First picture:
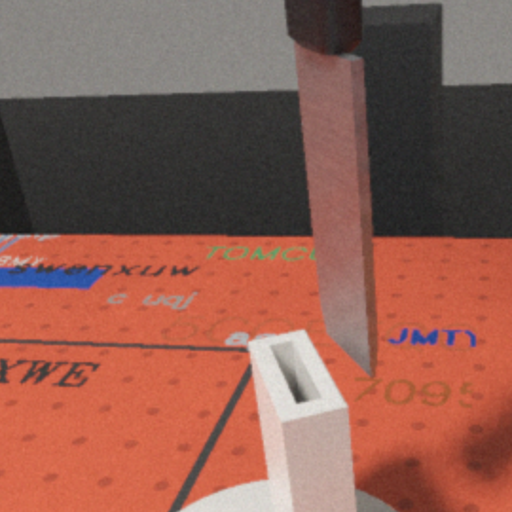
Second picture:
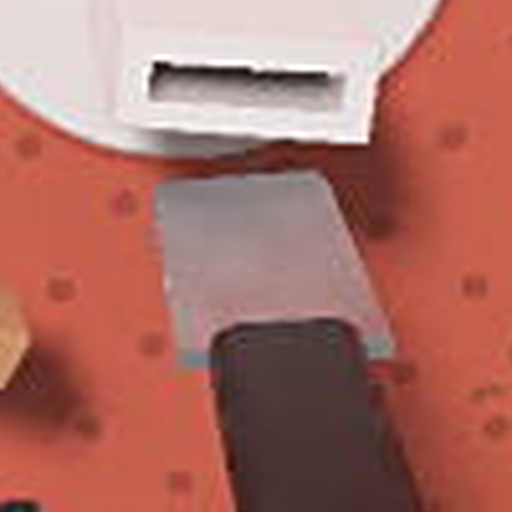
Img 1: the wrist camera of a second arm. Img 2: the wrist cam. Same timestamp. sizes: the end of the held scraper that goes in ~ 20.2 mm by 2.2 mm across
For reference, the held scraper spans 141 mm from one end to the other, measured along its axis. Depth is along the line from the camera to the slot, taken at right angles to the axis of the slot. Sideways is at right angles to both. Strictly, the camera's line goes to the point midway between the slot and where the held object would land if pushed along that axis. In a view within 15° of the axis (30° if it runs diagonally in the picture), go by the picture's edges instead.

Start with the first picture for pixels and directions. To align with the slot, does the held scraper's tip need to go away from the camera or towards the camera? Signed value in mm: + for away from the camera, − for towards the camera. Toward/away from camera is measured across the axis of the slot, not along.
-2.8

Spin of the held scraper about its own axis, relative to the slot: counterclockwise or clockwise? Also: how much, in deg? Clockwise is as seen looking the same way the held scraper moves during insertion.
10° counterclockwise

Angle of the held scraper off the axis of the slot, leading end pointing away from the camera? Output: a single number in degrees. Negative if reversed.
+3

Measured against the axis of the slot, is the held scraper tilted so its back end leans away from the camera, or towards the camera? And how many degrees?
3° towards

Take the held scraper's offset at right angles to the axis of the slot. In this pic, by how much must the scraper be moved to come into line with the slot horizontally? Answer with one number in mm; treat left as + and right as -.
+11.4 mm

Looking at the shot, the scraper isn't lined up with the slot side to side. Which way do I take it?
Left
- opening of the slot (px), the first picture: (294, 370)
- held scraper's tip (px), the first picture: (350, 354)
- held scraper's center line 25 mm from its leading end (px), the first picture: (341, 241)
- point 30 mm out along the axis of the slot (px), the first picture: (276, 227)
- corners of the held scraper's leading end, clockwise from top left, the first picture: (326, 334), (331, 332), (376, 376), (371, 378)
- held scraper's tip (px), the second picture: (235, 180)
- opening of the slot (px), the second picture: (246, 87)
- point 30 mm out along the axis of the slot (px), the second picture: (282, 161)
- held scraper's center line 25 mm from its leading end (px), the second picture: (253, 245)
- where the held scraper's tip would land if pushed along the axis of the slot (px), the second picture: (234, 179)
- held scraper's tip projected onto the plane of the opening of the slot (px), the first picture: (350, 357)

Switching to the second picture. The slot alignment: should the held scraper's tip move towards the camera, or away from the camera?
towards

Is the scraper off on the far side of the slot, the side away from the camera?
Yes
